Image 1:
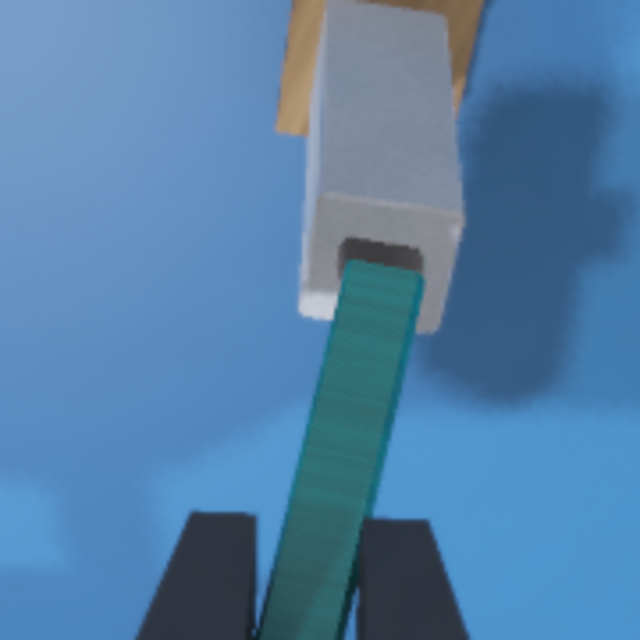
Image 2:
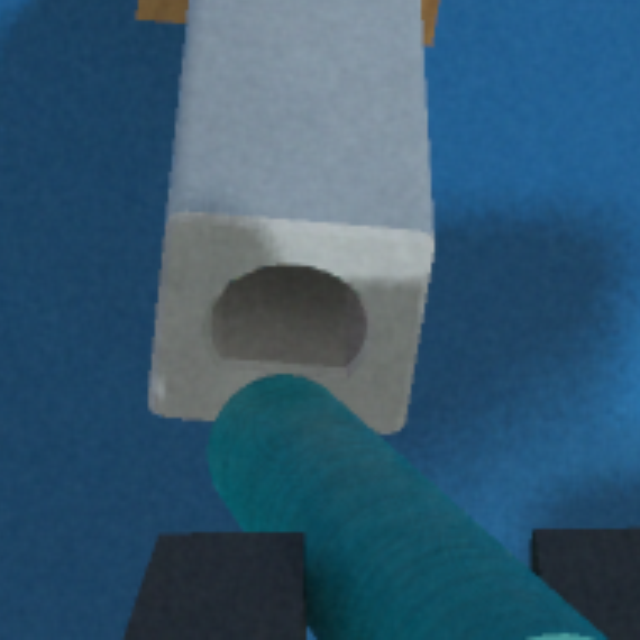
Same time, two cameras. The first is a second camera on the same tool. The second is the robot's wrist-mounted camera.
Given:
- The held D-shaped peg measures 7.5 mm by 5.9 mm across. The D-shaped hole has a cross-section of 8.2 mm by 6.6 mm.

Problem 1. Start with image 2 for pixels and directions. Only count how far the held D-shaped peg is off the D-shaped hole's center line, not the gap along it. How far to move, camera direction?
2.7 mm toward the camera.
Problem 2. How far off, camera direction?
2.7 mm too far from the camera.
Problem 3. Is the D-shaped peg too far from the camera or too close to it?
Too far from the camera, by 2.7 mm.
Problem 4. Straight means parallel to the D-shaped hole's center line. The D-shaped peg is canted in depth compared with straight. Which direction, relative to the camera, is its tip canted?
Away from the camera
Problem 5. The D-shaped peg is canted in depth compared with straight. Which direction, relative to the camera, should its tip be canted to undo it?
Toward the camera
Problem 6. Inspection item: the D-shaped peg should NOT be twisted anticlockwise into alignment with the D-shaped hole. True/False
True
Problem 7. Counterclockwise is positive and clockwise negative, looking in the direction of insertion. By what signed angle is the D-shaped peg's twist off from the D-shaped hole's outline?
+7°
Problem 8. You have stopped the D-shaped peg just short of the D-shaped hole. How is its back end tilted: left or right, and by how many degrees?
Right, 10°
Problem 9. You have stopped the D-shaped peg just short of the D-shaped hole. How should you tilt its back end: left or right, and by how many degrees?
Left, 10°
